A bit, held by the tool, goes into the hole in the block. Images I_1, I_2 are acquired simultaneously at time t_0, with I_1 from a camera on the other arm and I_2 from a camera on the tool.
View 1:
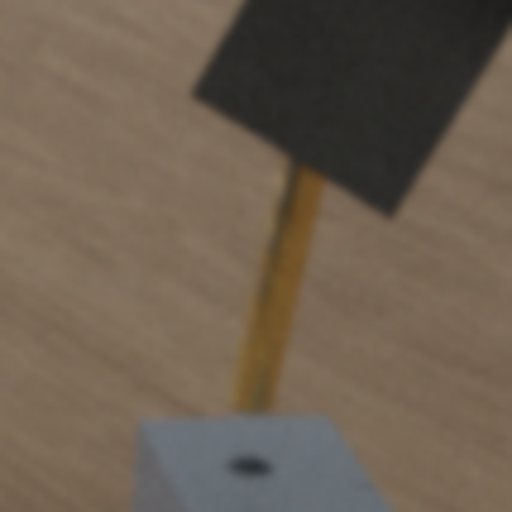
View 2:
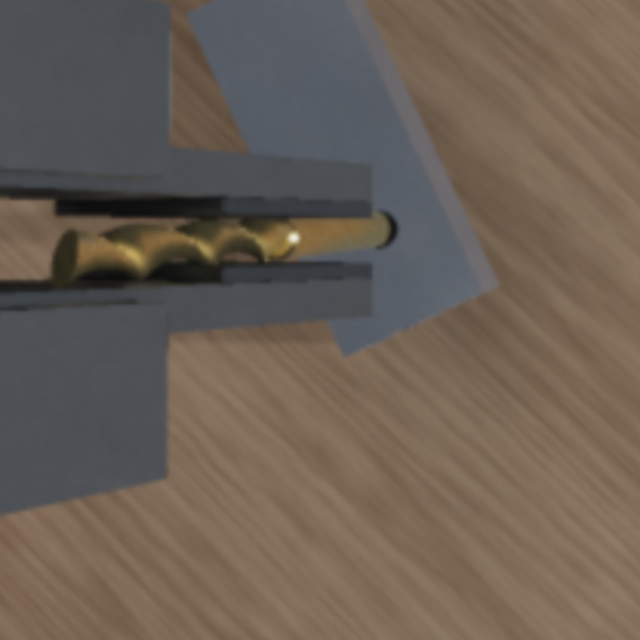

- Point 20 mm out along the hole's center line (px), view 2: (344, 227)
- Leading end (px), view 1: (249, 407)
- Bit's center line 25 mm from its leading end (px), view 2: (298, 236)
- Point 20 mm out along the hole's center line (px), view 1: (265, 290)

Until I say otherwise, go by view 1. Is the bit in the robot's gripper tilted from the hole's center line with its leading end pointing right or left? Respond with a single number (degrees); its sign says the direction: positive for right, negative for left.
-8

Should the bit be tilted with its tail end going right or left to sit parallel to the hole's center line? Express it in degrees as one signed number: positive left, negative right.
8
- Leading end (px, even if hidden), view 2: (373, 228)
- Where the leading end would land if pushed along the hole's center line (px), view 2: (383, 229)
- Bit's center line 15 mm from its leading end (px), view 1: (279, 275)
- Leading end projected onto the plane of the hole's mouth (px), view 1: (244, 466)
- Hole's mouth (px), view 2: (379, 229)
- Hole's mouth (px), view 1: (250, 466)
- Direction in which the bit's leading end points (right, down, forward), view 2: [0.27, -0.02, 0.96]
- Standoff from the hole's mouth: 6.7 mm
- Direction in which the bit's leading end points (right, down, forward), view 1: [-0.22, 0.93, 0.30]

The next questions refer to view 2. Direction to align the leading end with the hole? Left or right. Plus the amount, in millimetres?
0.7 mm left

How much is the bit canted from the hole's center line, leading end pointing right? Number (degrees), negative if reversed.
7

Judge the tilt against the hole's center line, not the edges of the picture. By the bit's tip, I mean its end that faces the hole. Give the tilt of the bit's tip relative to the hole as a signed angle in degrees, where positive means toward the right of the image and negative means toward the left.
+7°
